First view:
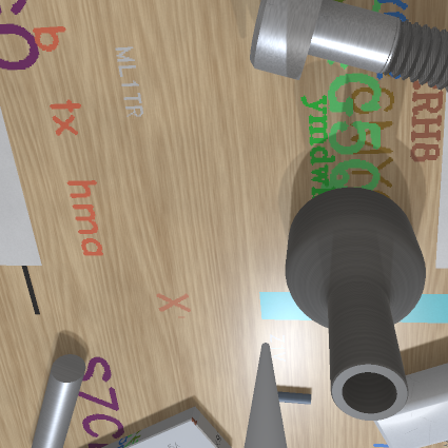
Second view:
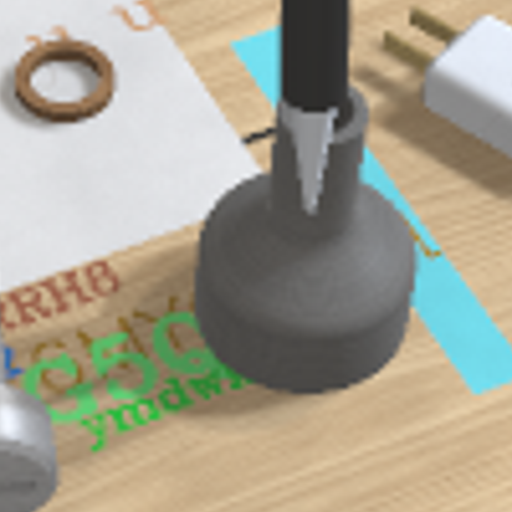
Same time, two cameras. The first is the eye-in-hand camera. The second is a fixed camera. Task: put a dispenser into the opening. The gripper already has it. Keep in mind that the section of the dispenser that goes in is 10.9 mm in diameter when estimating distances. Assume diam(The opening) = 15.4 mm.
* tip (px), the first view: (265,345)
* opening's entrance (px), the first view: (369,393)
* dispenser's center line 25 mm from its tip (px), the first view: (265,432)
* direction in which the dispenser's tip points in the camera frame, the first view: [0.00, -0.32, 0.95]
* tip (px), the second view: (310,209)
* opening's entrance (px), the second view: (322,108)
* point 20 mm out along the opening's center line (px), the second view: (328,50)
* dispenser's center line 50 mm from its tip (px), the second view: (314,43)
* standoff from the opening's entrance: 3 mm
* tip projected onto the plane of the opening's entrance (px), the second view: (309,217)
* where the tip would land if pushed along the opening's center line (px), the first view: (266,338)
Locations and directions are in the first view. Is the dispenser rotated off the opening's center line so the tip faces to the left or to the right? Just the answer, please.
left
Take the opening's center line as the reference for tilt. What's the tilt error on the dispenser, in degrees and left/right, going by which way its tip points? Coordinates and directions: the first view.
6.1° left
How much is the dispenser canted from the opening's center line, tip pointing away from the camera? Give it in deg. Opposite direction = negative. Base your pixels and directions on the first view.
+0.1
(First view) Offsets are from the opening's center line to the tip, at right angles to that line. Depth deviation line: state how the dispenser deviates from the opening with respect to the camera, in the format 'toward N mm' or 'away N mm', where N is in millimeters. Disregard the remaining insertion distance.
toward 18 mm
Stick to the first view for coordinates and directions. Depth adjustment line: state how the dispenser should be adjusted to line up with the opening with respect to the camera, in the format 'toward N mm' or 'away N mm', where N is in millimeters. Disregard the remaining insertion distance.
away 18 mm
